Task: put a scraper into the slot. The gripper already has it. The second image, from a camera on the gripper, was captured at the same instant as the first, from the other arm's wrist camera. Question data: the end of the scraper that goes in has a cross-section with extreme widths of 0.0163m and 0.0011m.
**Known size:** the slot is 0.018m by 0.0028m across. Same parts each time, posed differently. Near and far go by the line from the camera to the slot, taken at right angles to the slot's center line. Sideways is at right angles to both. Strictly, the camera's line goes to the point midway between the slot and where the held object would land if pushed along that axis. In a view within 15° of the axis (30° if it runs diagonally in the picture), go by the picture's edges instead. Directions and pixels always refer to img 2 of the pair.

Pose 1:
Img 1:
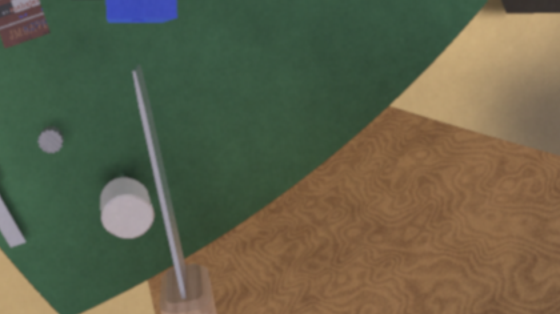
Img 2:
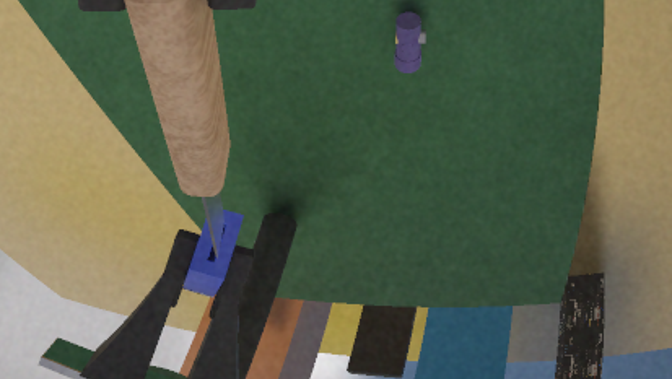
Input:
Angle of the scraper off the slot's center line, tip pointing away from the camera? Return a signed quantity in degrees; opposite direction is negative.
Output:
0

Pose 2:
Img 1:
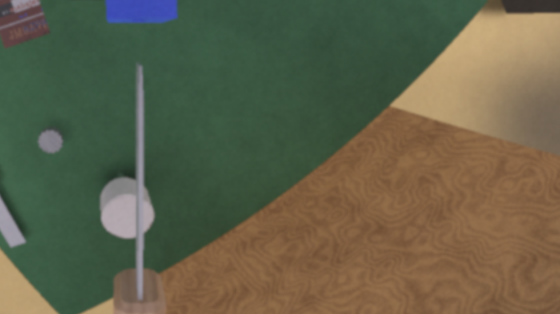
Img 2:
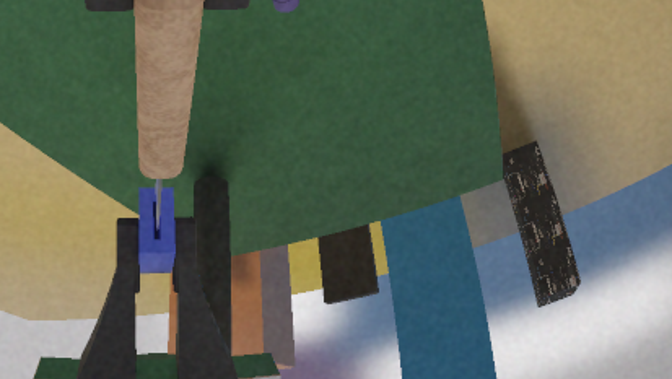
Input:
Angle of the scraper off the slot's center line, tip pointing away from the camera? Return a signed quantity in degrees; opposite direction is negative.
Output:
0
